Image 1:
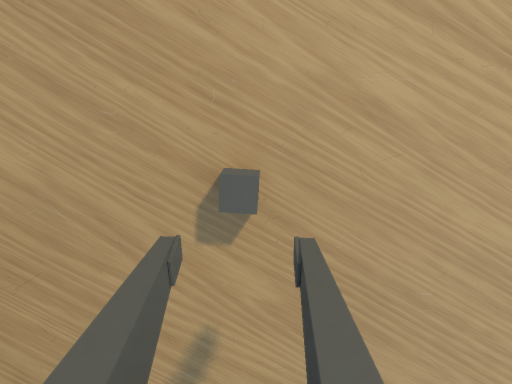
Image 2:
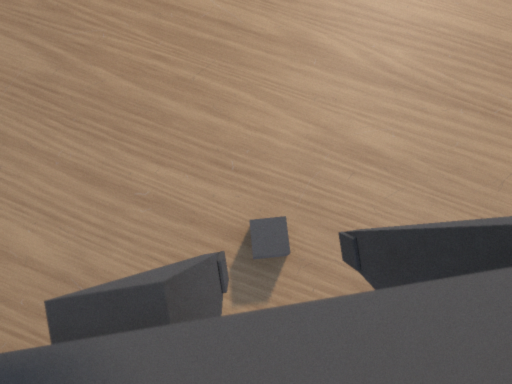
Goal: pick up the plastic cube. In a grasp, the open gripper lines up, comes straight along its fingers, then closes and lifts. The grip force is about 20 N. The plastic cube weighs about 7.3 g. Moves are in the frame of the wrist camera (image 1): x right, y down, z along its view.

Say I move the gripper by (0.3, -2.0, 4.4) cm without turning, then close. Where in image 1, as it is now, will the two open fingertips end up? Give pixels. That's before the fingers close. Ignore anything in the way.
(201, 197) and (291, 198)

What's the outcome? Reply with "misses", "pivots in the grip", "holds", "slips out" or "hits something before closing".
holds

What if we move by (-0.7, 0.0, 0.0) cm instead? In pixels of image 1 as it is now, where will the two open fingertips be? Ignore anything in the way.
(164, 246) and (276, 247)

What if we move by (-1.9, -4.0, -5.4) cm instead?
(87, 138) and (244, 139)
